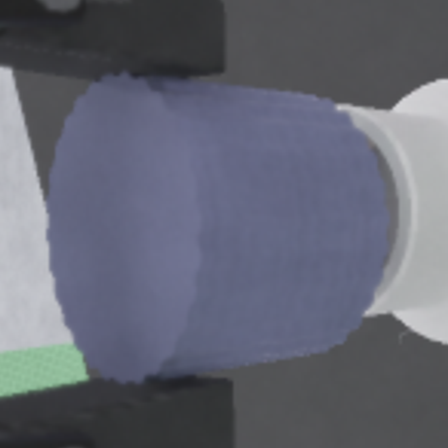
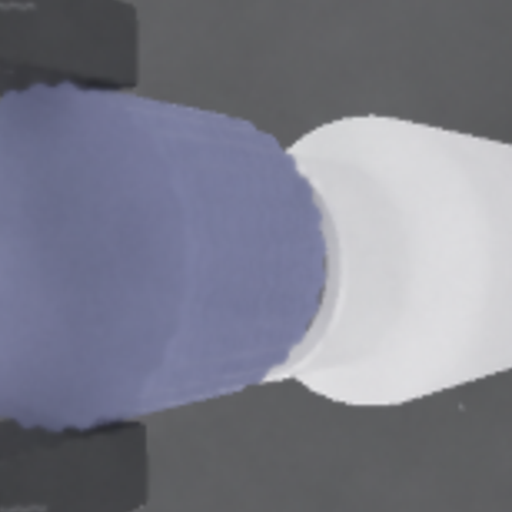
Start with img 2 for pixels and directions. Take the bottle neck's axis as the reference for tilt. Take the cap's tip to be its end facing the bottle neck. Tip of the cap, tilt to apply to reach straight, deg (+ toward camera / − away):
4°

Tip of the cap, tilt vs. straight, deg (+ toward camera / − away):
-4°

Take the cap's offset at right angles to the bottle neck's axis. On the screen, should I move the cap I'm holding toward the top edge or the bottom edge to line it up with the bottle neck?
bottom

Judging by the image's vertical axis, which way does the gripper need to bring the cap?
Down

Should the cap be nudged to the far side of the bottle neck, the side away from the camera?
No

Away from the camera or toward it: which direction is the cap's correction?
Toward the camera.
